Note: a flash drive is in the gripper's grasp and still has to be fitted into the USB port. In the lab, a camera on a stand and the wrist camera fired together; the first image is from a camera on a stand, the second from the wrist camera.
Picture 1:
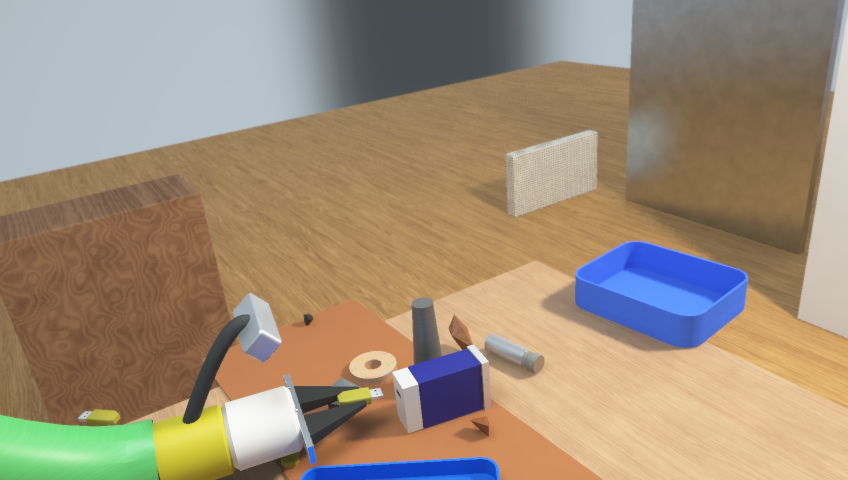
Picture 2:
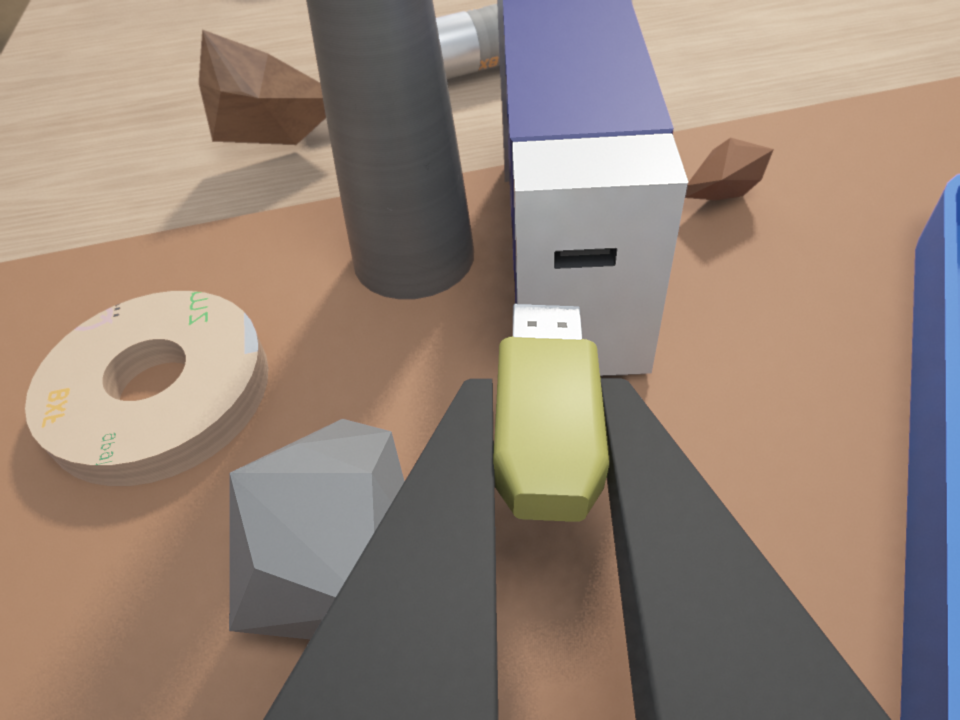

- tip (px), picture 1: [381, 393]
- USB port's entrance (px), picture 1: [398, 393]
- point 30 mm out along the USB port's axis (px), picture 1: [369, 402]
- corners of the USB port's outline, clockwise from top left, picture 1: [396, 387], [400, 394], [400, 398], [396, 391]
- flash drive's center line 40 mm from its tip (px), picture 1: [341, 400]
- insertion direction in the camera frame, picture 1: [0.93, -0.22, 0.30]
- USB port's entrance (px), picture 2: [585, 258]
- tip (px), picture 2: [545, 314]
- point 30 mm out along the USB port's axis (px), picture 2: [602, 375]
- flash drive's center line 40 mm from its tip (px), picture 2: [550, 489]
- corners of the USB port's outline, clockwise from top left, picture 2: [554, 250], [617, 247], [615, 266], [553, 269]
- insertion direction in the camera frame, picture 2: [0.00, -0.75, 0.66]
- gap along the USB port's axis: 14.4 mm
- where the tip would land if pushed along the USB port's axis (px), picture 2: [541, 262]
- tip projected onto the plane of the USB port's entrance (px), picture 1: [395, 388]
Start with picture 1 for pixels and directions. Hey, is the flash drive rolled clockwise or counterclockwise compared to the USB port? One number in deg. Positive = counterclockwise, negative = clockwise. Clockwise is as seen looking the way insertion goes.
-4
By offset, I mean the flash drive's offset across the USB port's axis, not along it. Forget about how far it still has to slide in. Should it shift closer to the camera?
Yes
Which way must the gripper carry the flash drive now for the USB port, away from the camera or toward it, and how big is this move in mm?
Toward the camera, 7.1 mm.
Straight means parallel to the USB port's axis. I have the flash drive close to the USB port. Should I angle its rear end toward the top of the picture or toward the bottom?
Bottom
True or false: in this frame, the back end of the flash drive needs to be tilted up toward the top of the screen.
False
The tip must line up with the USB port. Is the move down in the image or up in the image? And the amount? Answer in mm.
down, 4.9 mm
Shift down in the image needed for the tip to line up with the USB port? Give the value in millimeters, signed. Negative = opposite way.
4.9
